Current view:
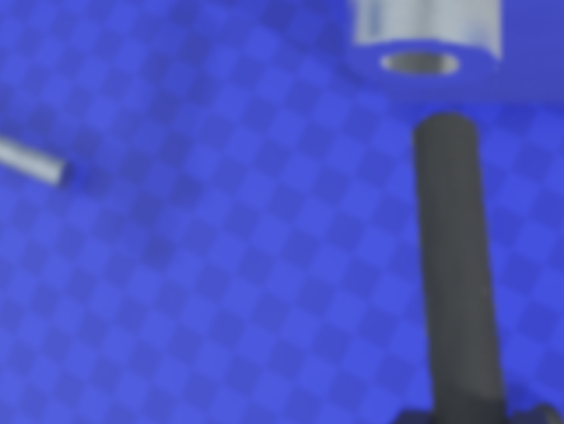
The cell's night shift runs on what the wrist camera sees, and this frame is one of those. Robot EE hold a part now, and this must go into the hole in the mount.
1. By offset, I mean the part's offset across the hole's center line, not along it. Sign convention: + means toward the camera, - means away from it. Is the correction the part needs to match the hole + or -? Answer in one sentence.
The correction is +.
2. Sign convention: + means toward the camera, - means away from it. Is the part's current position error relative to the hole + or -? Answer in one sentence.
The error is -.
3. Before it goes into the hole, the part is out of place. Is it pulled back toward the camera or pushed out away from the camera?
Pushed out
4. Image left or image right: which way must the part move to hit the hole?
Image left
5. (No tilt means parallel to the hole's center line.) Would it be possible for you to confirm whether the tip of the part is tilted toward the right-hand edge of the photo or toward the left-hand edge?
It is tilted toward the left-hand edge.
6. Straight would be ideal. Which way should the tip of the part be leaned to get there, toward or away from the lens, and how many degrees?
Toward the lens, 13°
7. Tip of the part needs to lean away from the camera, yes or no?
No
